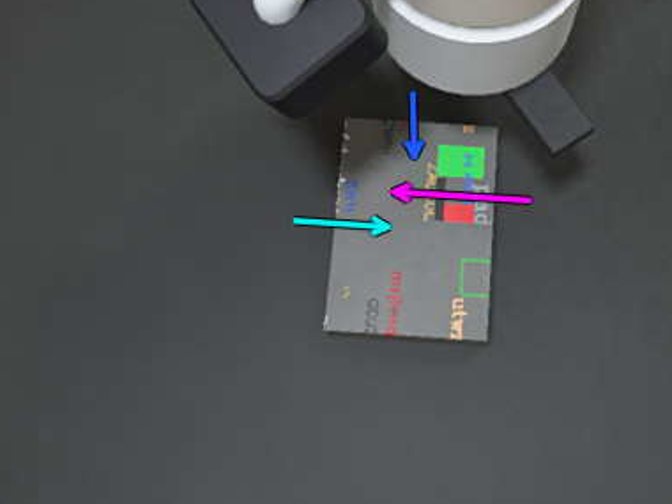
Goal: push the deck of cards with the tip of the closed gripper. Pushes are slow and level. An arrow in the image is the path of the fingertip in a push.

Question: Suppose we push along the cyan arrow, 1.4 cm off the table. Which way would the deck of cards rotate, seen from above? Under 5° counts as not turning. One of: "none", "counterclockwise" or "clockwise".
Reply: none
